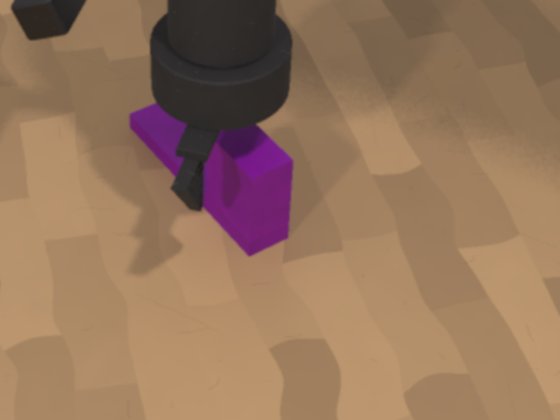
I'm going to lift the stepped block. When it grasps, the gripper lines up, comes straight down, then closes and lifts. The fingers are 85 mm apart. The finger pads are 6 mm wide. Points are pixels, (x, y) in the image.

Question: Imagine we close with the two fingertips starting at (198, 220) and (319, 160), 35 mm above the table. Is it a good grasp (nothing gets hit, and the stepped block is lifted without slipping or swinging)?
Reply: Yes.
